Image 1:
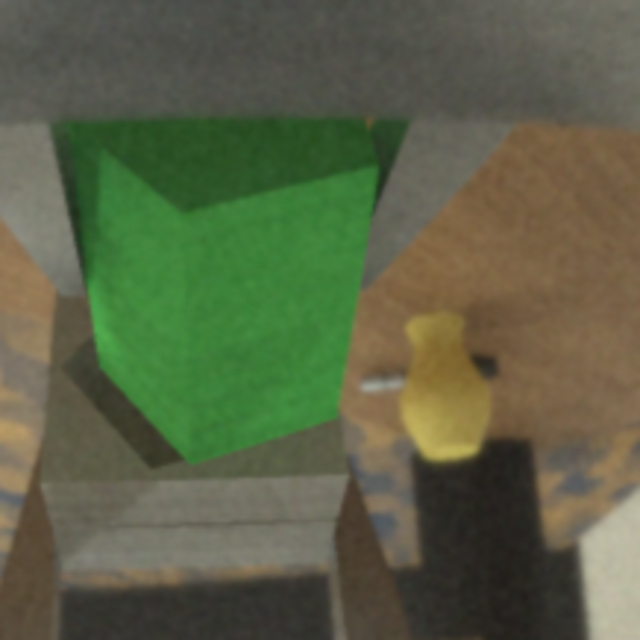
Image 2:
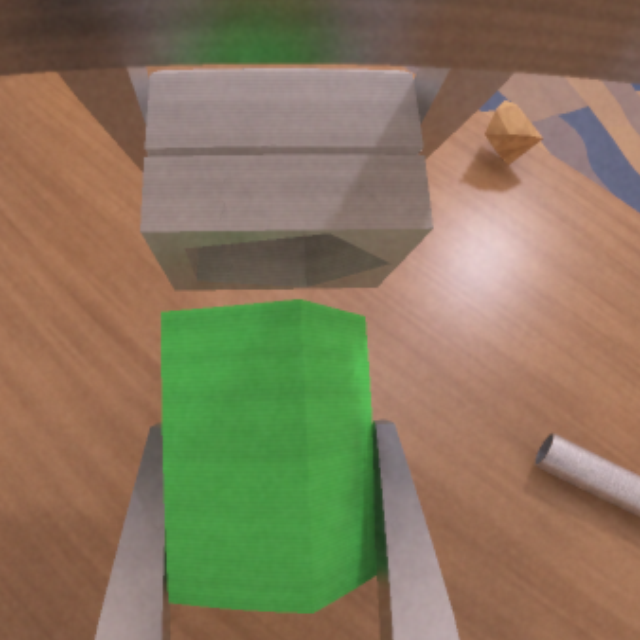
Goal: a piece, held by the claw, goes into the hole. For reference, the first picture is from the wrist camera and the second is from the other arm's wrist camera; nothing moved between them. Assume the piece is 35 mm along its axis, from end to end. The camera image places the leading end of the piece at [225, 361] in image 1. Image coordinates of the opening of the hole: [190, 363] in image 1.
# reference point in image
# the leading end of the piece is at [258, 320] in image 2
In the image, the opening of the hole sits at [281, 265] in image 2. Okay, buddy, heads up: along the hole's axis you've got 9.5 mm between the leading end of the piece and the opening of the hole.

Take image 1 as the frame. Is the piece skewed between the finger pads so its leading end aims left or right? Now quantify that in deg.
right, 1°

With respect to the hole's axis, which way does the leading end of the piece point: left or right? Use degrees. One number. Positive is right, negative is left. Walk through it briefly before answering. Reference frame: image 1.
Leading end at [225, 361]
30 mm back along its center line: [228, 154]
If it were straight, that would be at [235, 152]
The difference has a component of 6.7 px left
At about 10.96 px/mm, that's 6.7 / 10.96 = 0.6 mm
Its back end leans asin(0.6 / 30) = 1° that way, so its leading end points right
Answer: +1

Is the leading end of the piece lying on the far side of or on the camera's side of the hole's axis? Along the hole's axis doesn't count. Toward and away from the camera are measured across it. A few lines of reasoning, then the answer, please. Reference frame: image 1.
Image 1: leading end at [225, 361], hole at [190, 363]
Image 2: leading end at [258, 320], hole at [281, 265]
Let g be the gap along the axis, d the offset away from image 1's camera, and s the offset to the right in image 1
s ≈ 4.3 mm
In image 1 it looks 0.3 mm out along the axis: 0.63 g + 0.77 d - 0.02 s = 0.3
In image 2 it looks 7.3 mm out along the axis: 0.97 g + 0.24 d - 0.03 s = 7.3
Solving: g = 9.4 mm, d = -7.2 mm
Answer: camera's side

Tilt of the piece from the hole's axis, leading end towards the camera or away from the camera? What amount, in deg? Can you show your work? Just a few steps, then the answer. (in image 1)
Leading end at [225, 361]
30 mm back along its center line: [228, 154]
If it were straight, that would be at [235, 152]
The difference has a component of 2.3 px towards the camera
At about 6.67 px/mm, that's 2.3 / 6.67 = 0.3 mm
Its back end leans asin(0.3 / 30) = 1° that way, so its leading end points away from the camera
Answer: away, 1°
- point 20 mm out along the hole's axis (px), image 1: [190, 250]
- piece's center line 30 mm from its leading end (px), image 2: [266, 544]
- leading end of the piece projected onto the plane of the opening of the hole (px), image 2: [257, 252]
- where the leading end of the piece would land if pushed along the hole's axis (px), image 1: [223, 410]
